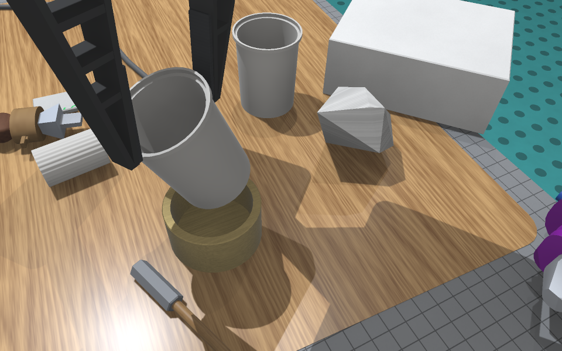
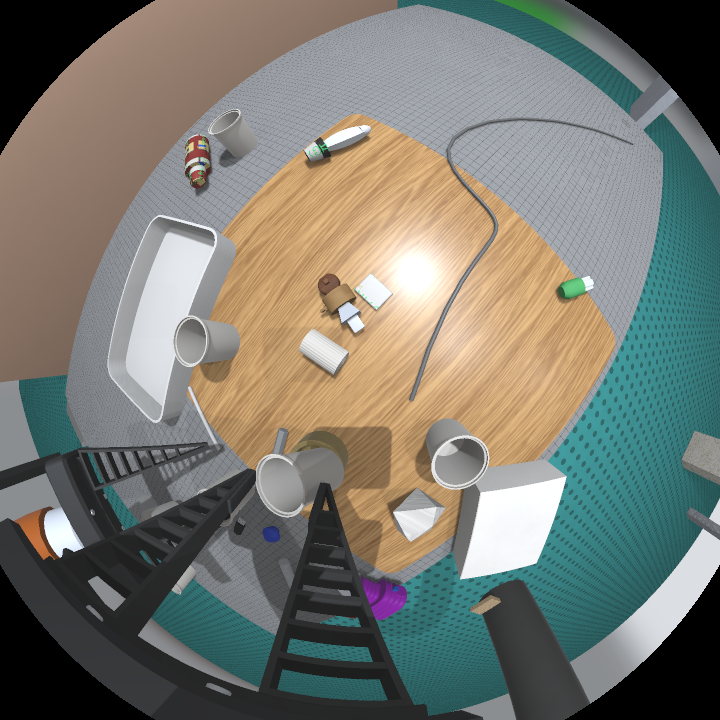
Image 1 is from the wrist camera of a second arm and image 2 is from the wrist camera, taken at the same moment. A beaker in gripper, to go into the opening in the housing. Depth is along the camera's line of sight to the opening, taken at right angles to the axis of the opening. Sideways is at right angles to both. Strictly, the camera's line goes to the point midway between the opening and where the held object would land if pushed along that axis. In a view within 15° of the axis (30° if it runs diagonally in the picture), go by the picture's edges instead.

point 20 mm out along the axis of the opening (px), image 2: (307, 478)
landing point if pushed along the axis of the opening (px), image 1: (216, 186)
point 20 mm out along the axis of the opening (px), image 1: (207, 172)
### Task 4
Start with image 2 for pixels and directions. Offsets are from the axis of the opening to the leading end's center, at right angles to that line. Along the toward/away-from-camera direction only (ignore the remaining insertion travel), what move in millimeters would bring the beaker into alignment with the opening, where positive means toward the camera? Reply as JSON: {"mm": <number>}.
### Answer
{"mm": -6}
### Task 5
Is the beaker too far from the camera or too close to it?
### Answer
Too close to the camera, by 6 mm.
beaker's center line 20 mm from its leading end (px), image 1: (195, 151)
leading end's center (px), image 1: (215, 174)
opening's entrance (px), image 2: (315, 466)
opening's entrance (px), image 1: (211, 202)
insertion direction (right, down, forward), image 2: [0.12, -0.05, 0.99]
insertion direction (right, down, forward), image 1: [-0.03, 0.66, 0.75]
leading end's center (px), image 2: (323, 469)
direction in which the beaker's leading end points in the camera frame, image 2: [0.41, 0.15, 0.90]
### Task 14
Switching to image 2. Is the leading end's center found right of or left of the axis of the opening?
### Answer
right
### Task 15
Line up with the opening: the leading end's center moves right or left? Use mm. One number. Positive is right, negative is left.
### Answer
-7
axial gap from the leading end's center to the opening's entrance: 8 mm
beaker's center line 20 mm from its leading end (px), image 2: (307, 475)
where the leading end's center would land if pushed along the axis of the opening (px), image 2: (326, 464)
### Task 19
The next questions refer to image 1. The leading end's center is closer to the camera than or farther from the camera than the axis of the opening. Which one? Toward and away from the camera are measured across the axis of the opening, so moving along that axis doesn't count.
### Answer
farther
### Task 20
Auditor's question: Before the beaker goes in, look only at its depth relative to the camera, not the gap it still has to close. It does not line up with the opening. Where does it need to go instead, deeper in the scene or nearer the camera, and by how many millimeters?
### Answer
Nearer the camera, 9 mm
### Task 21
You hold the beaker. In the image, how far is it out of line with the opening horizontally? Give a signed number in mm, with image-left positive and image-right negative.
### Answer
-3 mm
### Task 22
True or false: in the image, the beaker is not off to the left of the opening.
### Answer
True
